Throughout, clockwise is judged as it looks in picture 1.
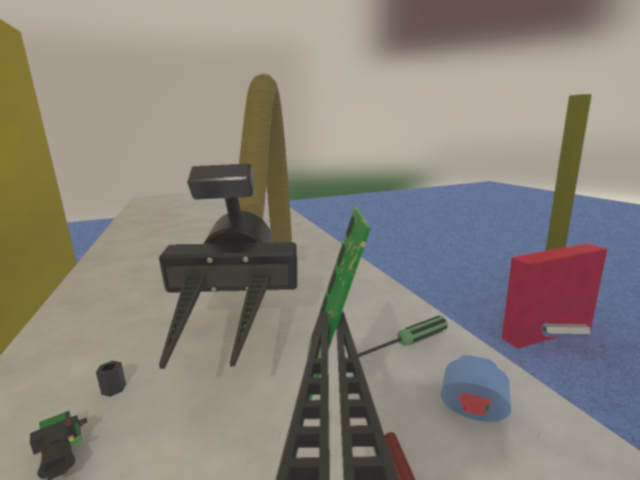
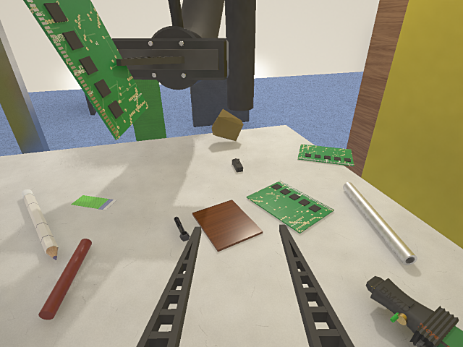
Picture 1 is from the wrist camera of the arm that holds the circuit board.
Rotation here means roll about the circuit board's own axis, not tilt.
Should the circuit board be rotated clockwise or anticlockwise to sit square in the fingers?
Anticlockwise

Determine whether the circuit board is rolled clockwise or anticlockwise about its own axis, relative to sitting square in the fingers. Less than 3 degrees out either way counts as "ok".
Clockwise
